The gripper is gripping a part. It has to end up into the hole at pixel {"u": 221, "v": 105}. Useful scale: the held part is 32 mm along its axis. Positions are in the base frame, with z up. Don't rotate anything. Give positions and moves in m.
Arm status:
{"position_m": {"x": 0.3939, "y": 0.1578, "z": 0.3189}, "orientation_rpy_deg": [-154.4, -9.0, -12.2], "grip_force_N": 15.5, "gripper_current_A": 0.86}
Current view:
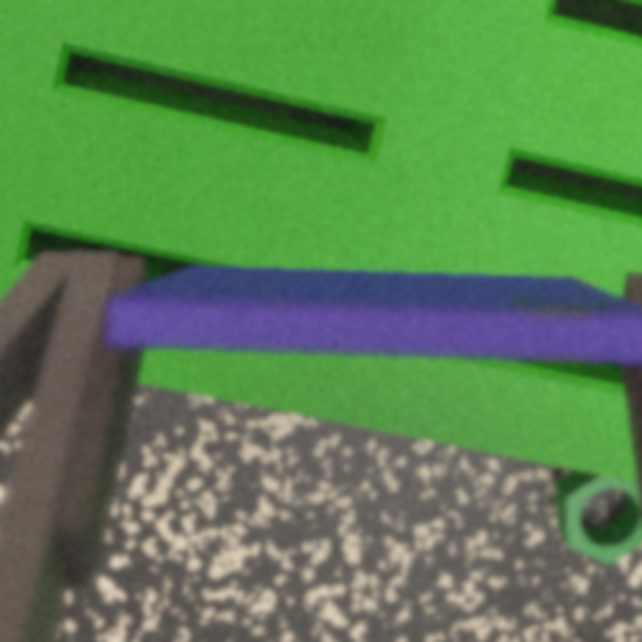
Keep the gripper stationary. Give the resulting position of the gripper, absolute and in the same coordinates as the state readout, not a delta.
{"x": 0.3939, "y": 0.1578, "z": 0.3189}
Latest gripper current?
0.86 A
